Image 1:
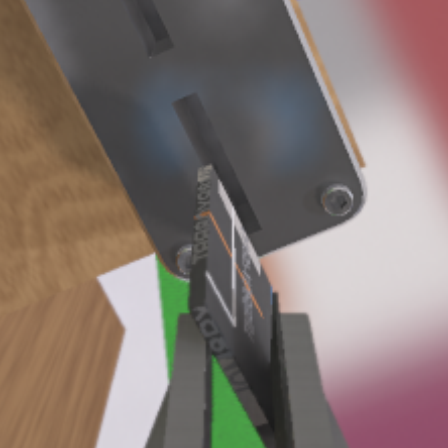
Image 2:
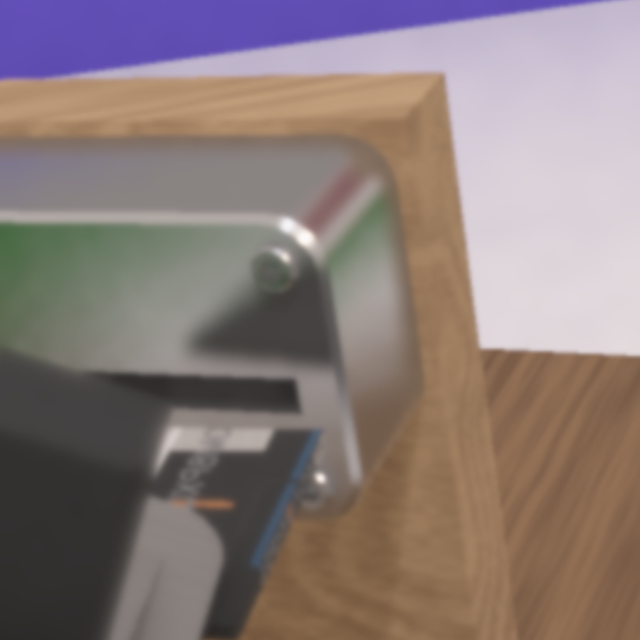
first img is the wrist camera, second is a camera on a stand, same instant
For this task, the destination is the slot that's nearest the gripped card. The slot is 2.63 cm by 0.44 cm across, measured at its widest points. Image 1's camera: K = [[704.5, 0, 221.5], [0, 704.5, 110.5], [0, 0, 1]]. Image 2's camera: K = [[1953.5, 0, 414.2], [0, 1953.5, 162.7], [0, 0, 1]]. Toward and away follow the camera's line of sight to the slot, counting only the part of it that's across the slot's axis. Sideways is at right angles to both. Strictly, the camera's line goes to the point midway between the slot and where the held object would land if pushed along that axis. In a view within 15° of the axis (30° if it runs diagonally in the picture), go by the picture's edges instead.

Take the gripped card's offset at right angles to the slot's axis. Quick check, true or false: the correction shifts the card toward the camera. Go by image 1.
True

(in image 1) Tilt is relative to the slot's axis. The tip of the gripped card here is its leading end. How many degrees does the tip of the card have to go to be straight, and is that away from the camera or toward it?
6°, away from the camera

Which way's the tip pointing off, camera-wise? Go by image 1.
Toward the camera.

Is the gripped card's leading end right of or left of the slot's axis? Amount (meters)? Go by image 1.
0.003 m right

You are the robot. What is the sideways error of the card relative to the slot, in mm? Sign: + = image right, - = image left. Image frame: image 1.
+3 mm

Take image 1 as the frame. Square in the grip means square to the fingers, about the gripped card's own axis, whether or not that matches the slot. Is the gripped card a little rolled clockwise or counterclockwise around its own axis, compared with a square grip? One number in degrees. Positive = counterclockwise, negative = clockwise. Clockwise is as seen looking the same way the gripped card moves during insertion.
23
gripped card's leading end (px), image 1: (236, 229)
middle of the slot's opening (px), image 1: (217, 167)
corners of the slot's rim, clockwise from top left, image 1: (171, 102), (196, 91), (262, 229), (238, 239)
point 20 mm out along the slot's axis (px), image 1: (217, 222)
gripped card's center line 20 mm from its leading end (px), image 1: (238, 315)
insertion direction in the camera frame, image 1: [0.00, -0.29, 0.96]
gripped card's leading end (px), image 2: (216, 435)
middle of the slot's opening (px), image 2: (189, 392)
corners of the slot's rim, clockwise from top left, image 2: (80, 370), (296, 378), (302, 414), (87, 404)
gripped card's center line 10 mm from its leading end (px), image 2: (186, 490)
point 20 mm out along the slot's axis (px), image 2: (109, 486)
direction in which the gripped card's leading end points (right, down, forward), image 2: [0.21, -0.42, 0.88]
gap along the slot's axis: 0.009 m
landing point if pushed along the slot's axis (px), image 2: (249, 394)
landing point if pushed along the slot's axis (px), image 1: (235, 204)

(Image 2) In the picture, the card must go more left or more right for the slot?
More left

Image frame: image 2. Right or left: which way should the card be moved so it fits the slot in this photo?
left
